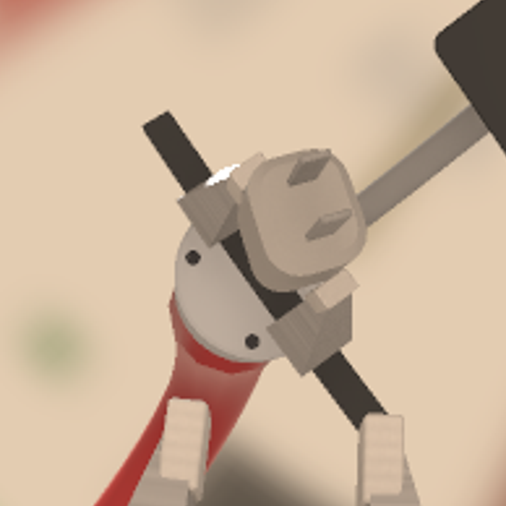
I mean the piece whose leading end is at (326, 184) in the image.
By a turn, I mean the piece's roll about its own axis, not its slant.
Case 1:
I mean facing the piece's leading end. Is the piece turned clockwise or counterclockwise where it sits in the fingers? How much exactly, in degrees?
clockwise, 18.3 degrees

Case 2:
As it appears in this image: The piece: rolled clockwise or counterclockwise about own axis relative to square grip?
clockwise

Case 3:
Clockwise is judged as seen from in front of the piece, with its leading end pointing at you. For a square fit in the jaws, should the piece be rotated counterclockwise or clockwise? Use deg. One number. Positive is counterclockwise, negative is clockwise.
18.3
